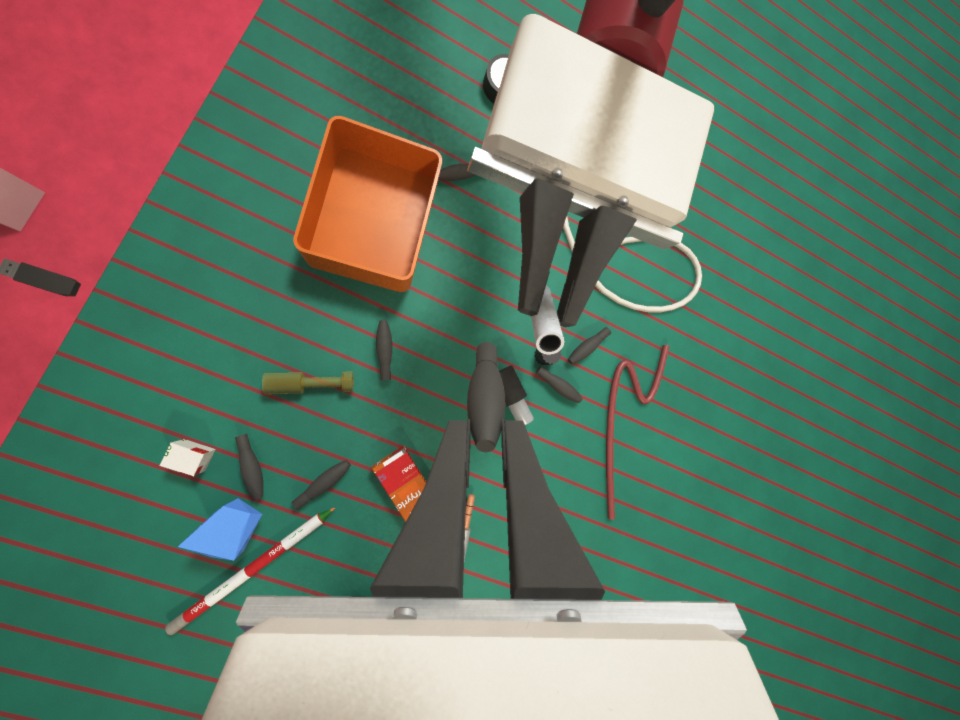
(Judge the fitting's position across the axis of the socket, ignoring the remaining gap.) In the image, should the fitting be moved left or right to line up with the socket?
Right
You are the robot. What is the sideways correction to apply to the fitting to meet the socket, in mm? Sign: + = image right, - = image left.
+27.8 mm
